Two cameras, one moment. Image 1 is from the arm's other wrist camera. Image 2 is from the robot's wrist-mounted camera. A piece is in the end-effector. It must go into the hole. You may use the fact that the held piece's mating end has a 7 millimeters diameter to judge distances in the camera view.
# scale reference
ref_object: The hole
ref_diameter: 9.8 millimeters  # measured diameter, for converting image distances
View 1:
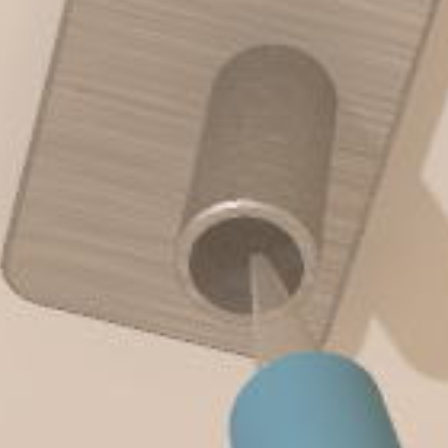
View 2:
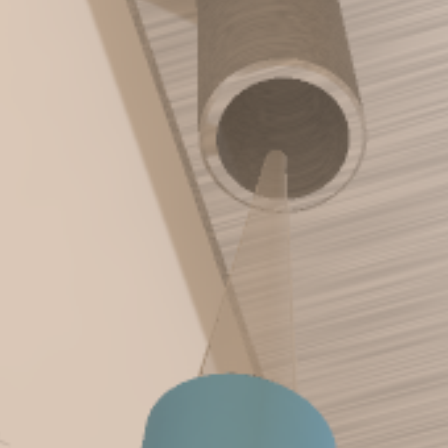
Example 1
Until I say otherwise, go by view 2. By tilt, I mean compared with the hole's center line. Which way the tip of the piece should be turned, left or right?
It should be turned to the left.
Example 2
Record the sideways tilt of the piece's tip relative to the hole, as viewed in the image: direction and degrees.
Right, 9°
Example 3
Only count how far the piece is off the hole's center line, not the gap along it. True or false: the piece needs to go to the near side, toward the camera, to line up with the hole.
True
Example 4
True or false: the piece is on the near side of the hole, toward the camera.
False
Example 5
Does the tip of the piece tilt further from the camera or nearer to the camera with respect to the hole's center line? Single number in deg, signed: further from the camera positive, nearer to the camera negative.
-11
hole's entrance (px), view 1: (246, 266)
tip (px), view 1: (258, 260)
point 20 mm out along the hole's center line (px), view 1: (222, 409)
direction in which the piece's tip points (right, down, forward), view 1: [-0.22, -0.30, 0.93]
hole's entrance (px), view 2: (282, 139)
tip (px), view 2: (276, 157)
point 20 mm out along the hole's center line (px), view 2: (300, 289)
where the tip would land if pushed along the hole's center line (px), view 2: (276, 155)
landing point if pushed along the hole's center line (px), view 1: (259, 258)
